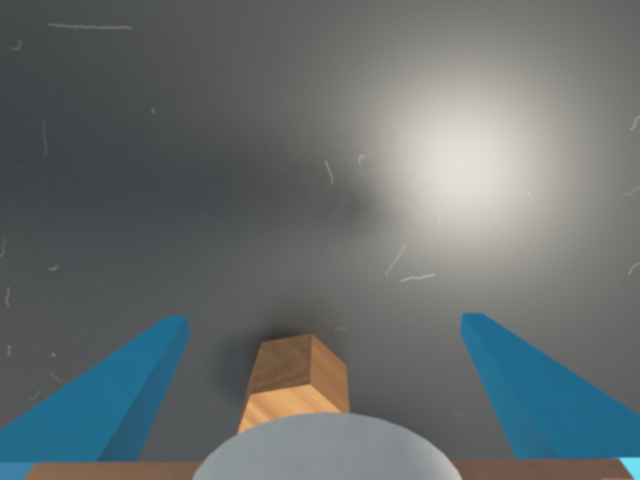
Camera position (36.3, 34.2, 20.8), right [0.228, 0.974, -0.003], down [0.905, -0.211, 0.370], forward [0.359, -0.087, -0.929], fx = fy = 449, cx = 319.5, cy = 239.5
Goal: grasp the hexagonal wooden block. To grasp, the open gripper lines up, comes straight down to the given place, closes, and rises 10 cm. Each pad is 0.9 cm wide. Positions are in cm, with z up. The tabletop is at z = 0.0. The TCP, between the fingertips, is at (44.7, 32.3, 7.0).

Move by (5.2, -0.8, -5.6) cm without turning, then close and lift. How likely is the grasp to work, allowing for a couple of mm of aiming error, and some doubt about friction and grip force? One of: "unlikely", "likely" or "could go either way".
could go either way

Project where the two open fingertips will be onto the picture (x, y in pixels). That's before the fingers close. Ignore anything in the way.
(236, 353) and (425, 351)

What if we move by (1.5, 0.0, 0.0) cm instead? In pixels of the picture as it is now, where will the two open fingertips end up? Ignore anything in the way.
(202, 359) and (465, 357)

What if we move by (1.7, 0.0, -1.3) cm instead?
(211, 344) and (457, 342)
